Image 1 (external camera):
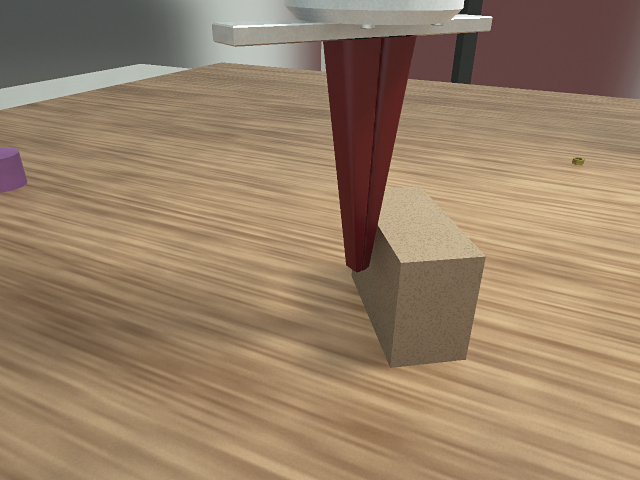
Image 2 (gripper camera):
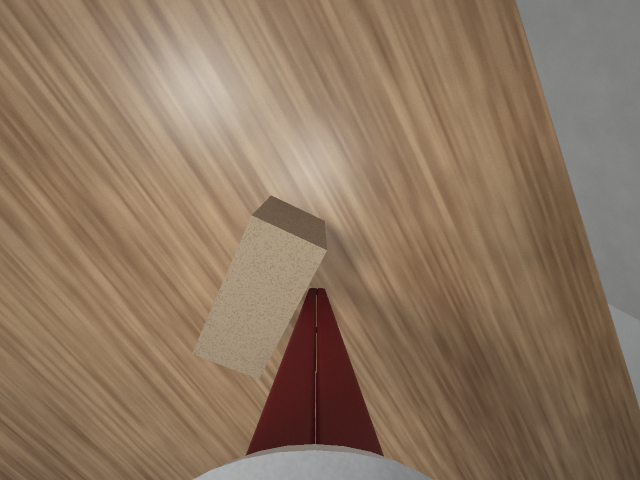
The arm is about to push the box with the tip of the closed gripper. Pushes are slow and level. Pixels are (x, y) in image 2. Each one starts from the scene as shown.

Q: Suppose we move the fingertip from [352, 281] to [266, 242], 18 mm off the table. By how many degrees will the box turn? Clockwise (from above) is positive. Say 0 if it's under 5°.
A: -42

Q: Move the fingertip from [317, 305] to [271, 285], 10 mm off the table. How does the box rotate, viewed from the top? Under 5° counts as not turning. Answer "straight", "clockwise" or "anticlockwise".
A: clockwise

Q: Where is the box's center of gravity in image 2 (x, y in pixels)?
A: [265, 280]

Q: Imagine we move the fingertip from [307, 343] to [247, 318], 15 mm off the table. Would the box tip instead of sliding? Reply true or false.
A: false

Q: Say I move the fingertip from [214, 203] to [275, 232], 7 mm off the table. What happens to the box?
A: It slides, and turns clockwise by about 25° (seen from above).
